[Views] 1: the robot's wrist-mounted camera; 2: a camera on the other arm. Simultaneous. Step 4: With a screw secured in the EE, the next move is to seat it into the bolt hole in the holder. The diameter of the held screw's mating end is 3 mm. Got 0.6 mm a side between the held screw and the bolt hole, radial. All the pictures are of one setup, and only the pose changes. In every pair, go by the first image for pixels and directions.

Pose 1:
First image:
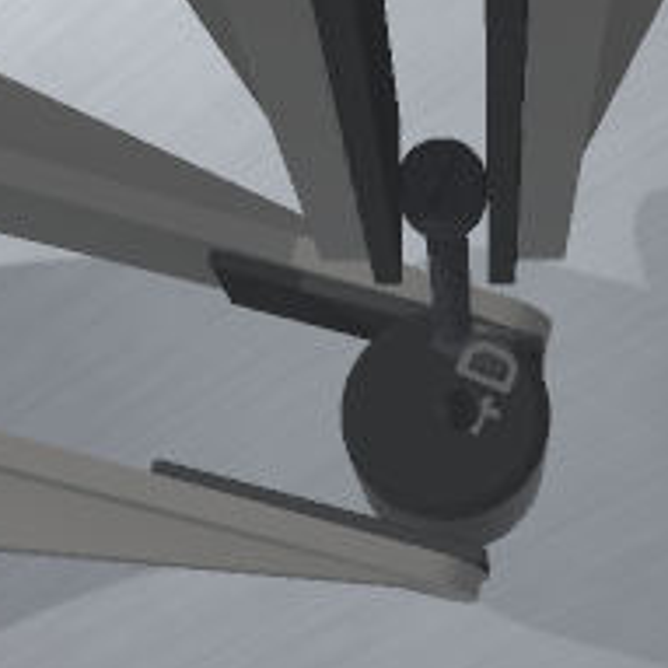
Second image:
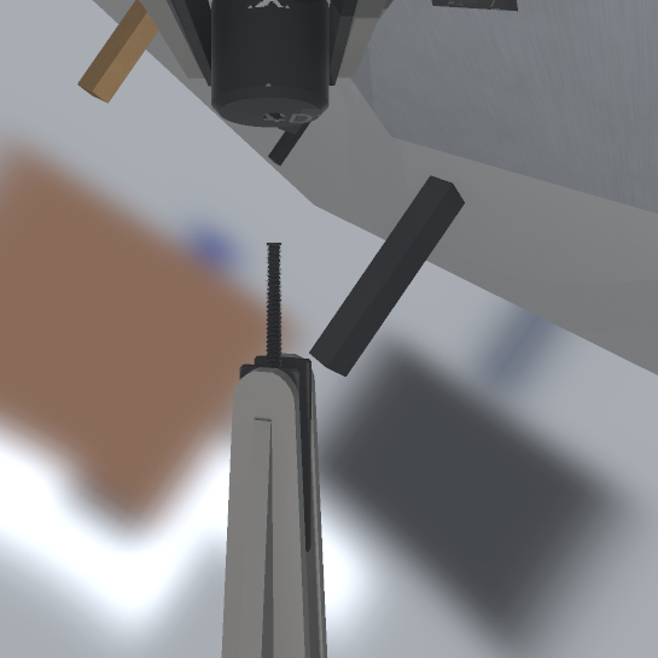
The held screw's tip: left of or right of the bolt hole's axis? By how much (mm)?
0.0 mm

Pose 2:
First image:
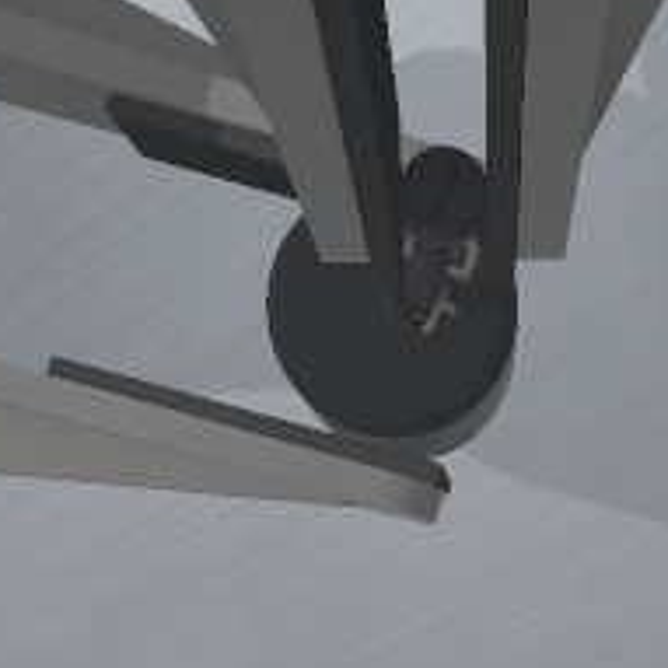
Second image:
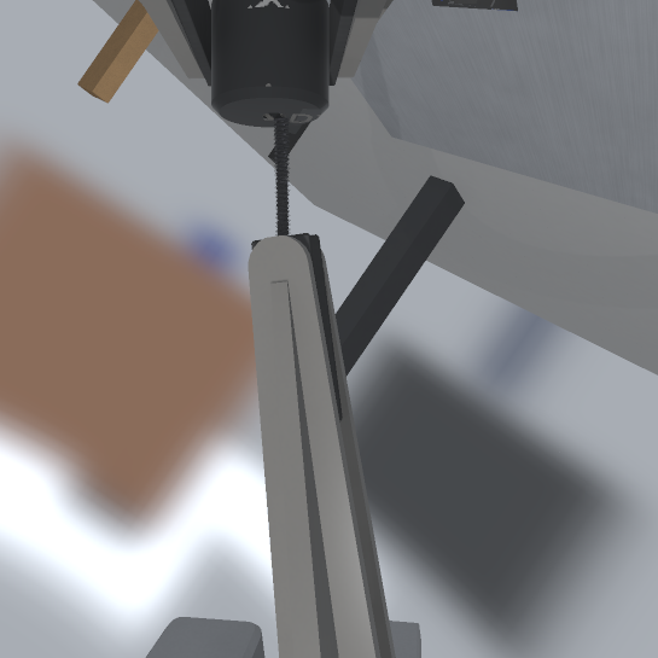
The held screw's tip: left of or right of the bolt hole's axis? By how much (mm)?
1.2 mm right
